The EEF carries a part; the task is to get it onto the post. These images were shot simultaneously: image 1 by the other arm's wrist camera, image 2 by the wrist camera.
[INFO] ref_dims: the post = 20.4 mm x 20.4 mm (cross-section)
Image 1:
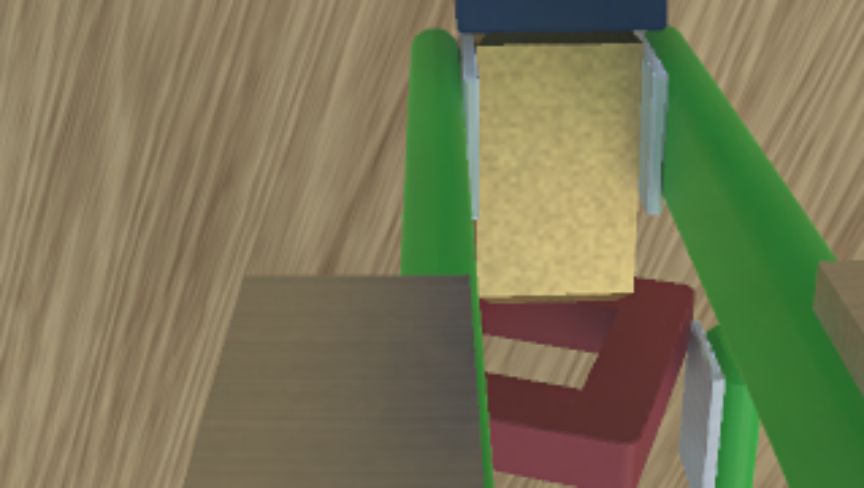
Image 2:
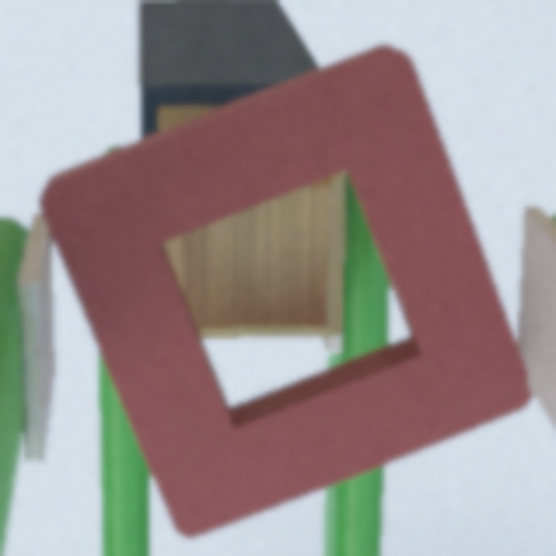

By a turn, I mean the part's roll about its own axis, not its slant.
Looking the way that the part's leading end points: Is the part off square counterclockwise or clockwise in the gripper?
Counterclockwise

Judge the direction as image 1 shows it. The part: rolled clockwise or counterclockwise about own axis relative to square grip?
Clockwise
